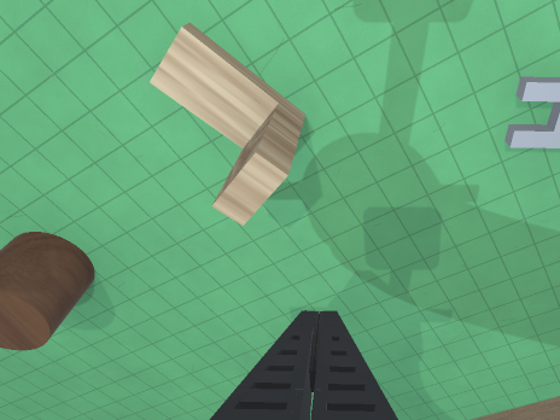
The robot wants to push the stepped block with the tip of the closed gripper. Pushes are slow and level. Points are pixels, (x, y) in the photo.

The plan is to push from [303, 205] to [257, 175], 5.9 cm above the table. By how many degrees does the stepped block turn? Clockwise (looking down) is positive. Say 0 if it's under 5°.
0

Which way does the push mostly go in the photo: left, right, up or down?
left
